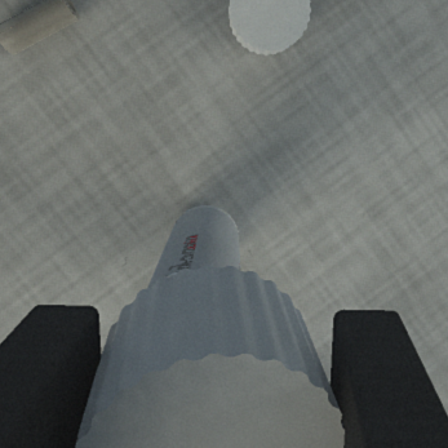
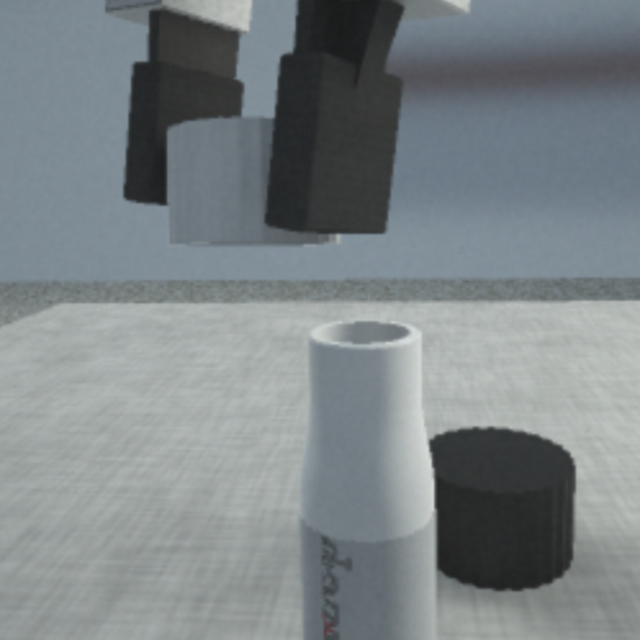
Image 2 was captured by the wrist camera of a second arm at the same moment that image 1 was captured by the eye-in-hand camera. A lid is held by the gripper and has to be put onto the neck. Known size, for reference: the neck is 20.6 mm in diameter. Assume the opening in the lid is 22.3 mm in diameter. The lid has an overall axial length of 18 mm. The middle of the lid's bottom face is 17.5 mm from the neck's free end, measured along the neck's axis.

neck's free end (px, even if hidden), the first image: [175, 412]
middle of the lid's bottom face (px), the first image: [209, 360]
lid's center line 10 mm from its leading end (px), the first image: [212, 417]
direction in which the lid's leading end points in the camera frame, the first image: [-0.17, -0.19, 0.97]
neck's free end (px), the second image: [364, 332]
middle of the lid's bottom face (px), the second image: [255, 244]
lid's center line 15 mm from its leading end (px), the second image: [255, 152]
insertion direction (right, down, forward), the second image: [0.02, 0.99, 0.12]
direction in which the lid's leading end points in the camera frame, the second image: [0.01, 1.00, 0.00]
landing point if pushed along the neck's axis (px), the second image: [259, 349]
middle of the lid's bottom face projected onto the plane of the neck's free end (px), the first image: [213, 302]
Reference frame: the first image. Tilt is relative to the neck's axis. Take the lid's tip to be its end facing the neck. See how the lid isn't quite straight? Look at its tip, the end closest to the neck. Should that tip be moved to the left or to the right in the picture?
Right
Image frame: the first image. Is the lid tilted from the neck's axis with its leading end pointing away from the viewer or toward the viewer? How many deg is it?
toward, 5.2°
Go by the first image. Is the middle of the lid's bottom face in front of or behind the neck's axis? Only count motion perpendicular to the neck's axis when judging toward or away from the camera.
in front
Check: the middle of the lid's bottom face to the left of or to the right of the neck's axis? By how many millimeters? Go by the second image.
left, 18.2 mm
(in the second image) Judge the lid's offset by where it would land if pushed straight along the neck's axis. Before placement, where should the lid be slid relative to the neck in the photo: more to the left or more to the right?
It should be slid more to the right.
